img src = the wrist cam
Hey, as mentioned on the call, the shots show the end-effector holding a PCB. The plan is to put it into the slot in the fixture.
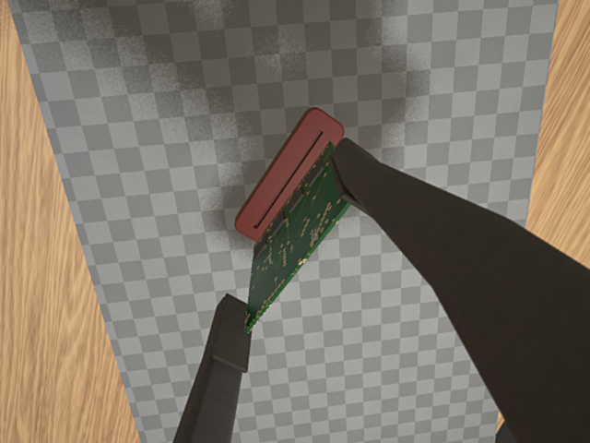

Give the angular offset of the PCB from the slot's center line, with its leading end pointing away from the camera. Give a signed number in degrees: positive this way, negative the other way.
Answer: -4

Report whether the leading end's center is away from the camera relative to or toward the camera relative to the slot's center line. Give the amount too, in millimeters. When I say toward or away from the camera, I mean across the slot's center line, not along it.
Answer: 0 mm

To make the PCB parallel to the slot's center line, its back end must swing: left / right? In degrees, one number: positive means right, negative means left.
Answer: 4

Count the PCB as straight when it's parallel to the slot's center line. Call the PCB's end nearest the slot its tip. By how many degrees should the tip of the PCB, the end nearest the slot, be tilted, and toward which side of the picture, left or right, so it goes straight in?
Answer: 4° to the left

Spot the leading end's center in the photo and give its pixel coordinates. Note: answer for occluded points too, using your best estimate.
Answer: [291, 196]

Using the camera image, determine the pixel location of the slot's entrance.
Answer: [286, 181]

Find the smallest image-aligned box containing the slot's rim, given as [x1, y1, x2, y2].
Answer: [253, 130, 323, 229]

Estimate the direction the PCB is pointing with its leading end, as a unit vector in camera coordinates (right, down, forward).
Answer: [-0.04, -0.42, 0.90]

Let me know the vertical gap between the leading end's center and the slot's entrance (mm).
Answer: 27 mm

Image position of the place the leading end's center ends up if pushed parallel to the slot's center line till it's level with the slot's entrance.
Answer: [287, 181]

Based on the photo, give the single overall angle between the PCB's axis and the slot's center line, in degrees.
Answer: 5°
